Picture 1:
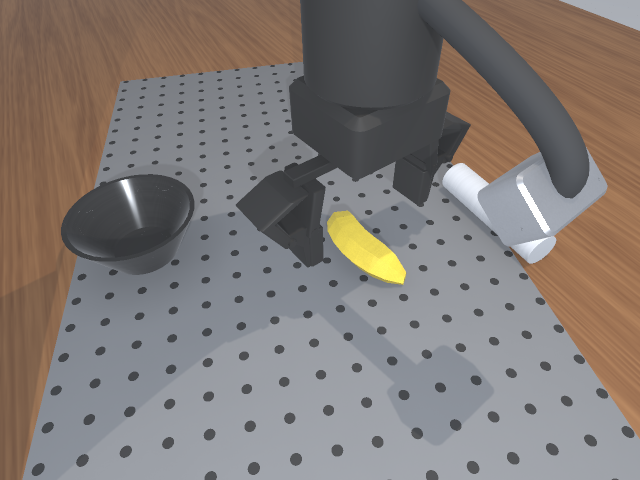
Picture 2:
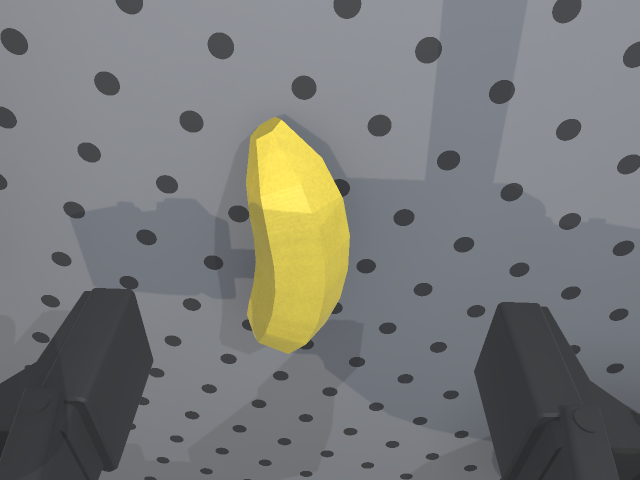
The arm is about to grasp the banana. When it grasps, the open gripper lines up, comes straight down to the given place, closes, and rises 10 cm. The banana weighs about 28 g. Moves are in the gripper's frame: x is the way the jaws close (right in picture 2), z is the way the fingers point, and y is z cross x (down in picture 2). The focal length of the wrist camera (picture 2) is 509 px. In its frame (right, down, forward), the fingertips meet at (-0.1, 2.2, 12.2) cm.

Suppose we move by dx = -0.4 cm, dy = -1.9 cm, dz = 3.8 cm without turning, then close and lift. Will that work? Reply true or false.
true
